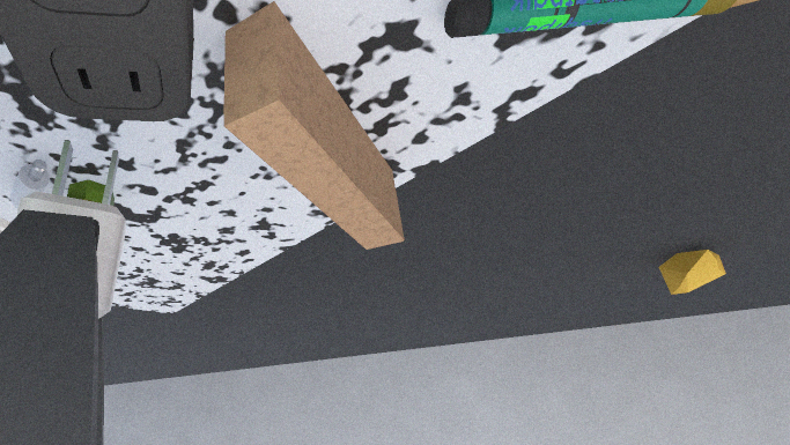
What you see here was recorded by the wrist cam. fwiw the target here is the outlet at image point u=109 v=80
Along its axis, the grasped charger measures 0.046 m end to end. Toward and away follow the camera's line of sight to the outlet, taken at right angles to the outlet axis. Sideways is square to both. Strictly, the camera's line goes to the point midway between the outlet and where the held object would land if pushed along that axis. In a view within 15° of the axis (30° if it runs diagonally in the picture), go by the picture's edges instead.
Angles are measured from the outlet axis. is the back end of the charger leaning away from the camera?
yes

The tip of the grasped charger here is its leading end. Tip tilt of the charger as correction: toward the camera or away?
As correction, the tip should be tilted 14° away from the camera.

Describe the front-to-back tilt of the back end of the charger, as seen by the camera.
Leaning away from the camera

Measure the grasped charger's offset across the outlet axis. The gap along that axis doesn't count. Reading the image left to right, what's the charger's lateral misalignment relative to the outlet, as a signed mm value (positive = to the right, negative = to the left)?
-1.3 mm

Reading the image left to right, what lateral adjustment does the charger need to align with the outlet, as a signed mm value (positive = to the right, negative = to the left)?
+1.3 mm

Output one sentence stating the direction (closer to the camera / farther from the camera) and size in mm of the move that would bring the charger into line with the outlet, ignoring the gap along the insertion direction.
Move it 17.1 mm closer to the camera.

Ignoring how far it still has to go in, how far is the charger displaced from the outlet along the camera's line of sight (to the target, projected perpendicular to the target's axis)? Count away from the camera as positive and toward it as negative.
+17.1 mm

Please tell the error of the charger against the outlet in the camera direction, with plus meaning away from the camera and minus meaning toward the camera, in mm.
+17.1 mm

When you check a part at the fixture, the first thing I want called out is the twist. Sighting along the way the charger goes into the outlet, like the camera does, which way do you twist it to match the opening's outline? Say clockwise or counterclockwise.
counterclockwise

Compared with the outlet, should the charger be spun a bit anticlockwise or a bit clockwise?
anticlockwise

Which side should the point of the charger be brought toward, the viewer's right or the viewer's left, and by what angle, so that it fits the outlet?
The viewer's left, 2°

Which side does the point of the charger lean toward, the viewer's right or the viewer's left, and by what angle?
The viewer's right, 2°

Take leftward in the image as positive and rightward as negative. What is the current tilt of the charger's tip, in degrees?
-2°
